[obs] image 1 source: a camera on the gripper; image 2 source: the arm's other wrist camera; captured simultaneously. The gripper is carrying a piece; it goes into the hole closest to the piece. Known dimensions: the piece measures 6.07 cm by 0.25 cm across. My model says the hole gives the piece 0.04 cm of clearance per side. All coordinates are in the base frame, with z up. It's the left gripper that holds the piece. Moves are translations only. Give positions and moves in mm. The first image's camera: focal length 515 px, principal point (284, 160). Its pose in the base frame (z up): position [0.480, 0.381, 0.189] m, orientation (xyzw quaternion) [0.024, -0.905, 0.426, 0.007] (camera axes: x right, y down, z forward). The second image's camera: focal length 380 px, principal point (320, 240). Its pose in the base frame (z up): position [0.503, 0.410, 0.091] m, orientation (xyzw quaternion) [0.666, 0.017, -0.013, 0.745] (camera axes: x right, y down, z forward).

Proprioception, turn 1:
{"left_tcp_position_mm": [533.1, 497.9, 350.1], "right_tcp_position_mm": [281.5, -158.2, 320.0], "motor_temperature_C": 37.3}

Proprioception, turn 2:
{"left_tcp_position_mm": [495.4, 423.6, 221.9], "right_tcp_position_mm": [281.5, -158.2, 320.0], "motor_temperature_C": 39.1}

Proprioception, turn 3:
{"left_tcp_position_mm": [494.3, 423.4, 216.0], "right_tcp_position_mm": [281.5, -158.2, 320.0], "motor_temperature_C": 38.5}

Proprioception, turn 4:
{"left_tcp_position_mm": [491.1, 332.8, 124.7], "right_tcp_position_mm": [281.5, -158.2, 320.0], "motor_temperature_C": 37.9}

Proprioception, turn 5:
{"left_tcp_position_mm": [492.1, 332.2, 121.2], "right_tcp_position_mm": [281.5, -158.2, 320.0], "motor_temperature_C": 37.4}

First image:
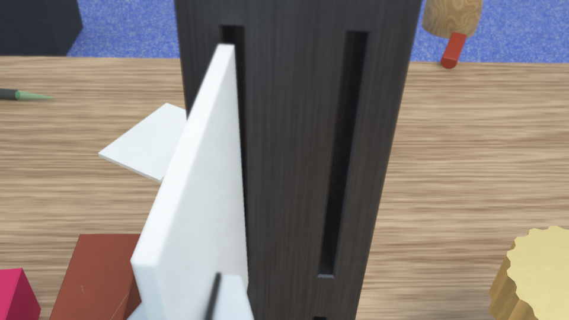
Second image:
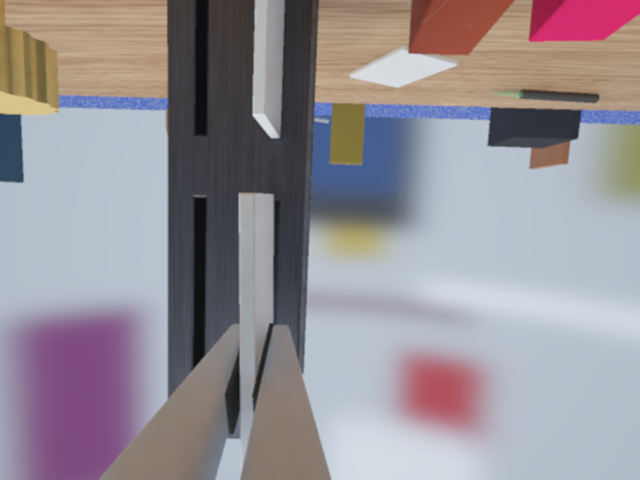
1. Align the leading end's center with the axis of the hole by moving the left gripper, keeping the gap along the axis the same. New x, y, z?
[492.1, 332.2, 123.1]
